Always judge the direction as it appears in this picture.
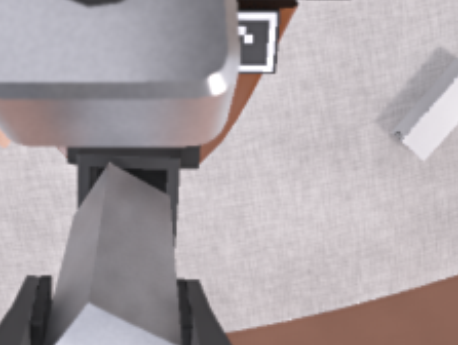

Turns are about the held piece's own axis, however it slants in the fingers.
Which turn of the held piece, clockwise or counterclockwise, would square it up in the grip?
counterclockwise
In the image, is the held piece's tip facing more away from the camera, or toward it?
away
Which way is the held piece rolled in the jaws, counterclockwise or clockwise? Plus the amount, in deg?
clockwise, 30 degrees
